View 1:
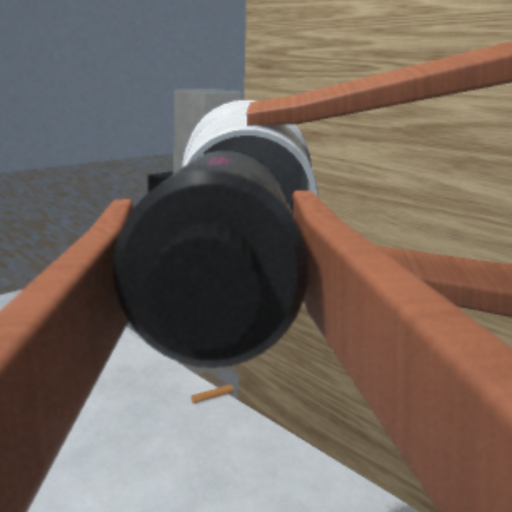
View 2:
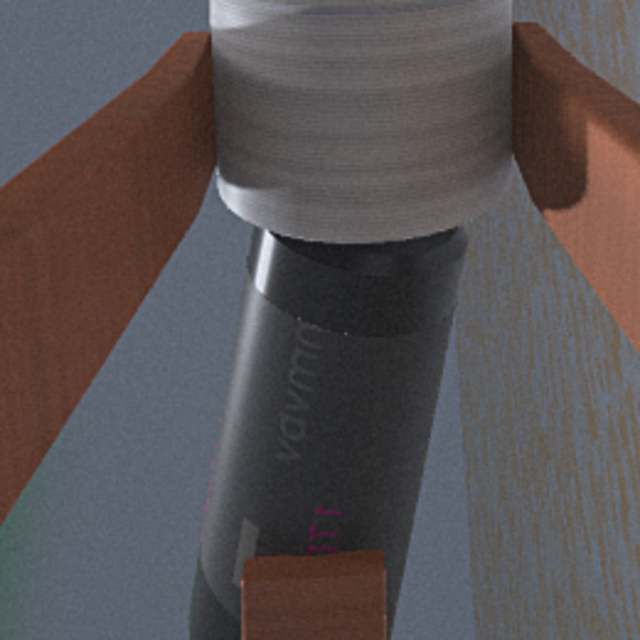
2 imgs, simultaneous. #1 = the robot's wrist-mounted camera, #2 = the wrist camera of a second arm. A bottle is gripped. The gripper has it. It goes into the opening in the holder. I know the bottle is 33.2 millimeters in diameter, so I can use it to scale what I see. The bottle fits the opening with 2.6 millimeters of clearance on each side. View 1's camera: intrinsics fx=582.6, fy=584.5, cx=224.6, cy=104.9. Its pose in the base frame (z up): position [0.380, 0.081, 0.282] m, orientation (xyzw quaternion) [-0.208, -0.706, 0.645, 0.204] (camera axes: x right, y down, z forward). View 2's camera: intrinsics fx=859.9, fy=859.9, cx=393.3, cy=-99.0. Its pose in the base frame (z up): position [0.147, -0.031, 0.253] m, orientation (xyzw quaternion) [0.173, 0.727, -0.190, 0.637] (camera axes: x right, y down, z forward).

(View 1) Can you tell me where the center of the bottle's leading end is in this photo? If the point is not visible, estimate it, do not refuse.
(226, 206)

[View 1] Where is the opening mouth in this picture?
(247, 197)

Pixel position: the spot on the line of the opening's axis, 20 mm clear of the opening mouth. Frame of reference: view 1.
(248, 221)

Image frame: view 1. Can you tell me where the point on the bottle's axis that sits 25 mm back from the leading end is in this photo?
(222, 221)

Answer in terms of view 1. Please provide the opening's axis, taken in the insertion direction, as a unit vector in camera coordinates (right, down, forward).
[0.03, -0.17, 0.99]

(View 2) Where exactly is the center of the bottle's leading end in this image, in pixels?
(365, 205)

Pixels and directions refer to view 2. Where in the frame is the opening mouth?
(365, 172)

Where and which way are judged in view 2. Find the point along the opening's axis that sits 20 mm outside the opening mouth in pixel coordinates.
(368, 300)

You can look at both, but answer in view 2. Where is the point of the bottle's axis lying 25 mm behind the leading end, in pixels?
(338, 354)

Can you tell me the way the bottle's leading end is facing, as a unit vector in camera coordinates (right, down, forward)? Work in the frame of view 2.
[0.17, -0.98, -0.10]

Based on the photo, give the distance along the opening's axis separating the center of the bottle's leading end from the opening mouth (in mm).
8.0

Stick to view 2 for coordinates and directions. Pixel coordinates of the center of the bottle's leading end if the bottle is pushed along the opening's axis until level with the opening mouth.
(364, 155)

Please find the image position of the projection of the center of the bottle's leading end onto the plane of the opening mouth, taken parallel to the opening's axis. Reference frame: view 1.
(227, 197)

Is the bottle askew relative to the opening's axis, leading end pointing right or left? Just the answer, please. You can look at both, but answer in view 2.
right

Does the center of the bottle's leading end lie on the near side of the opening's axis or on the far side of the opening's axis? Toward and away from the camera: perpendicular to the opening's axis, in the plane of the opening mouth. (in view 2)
far side

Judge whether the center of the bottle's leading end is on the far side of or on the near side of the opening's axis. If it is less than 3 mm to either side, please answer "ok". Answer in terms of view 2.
far side

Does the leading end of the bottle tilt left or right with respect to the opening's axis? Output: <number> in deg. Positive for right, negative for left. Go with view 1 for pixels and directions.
1

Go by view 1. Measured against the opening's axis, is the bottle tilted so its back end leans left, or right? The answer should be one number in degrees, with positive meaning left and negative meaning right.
1
